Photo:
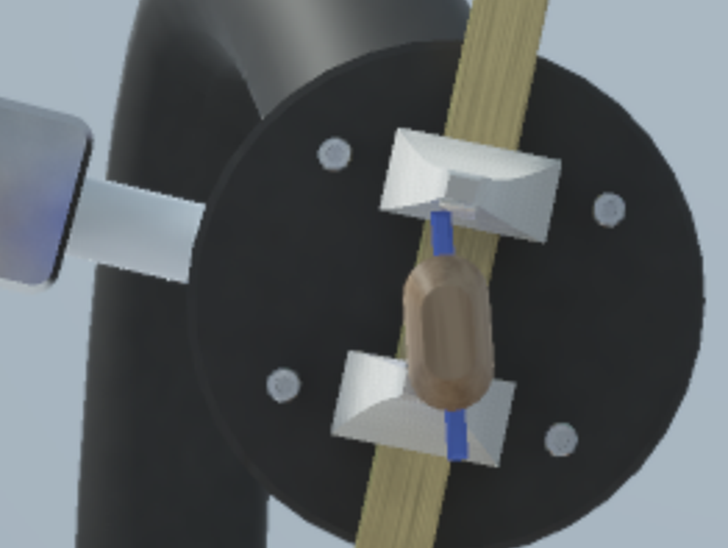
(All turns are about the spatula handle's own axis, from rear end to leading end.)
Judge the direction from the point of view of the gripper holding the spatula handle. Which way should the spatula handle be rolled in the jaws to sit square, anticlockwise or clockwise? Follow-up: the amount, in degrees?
16° anticlockwise

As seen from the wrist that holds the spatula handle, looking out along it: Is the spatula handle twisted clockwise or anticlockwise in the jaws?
Clockwise

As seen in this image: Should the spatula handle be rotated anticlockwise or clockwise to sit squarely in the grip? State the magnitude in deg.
16° clockwise
